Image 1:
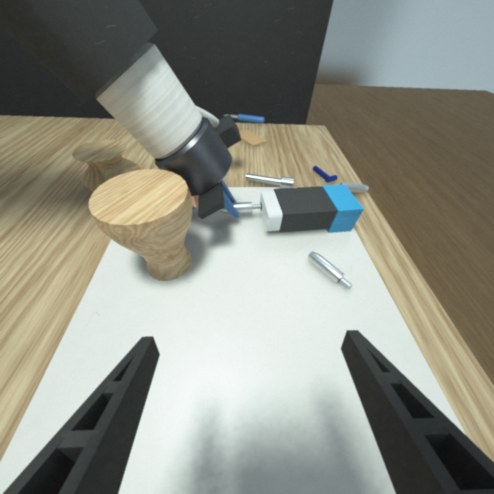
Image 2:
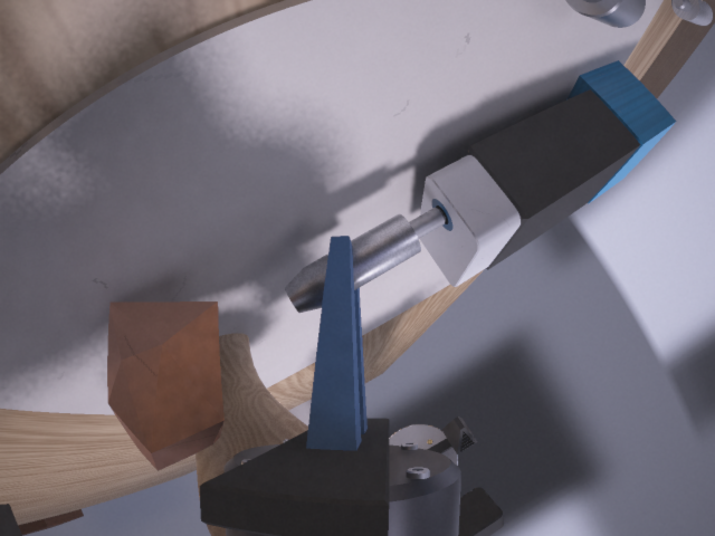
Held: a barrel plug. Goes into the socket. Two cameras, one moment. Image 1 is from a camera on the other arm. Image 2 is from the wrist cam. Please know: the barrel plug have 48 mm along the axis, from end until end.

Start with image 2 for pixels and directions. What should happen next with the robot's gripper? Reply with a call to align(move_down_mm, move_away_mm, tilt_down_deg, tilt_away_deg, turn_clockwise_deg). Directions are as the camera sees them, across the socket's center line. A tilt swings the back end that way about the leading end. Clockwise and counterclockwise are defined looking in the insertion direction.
align(0.1, 0.0, 0, 0, 0)
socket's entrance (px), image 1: (261, 206)
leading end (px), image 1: (261, 206)
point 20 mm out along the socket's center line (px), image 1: (244, 207)
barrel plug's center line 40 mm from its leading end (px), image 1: (226, 208)
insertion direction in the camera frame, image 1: [0.99, -0.08, 0.11]
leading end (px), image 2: (441, 214)
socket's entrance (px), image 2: (442, 214)
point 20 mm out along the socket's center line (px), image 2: (382, 249)
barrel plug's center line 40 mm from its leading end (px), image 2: (317, 285)
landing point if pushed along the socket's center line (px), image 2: (441, 214)
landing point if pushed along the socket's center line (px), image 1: (261, 206)
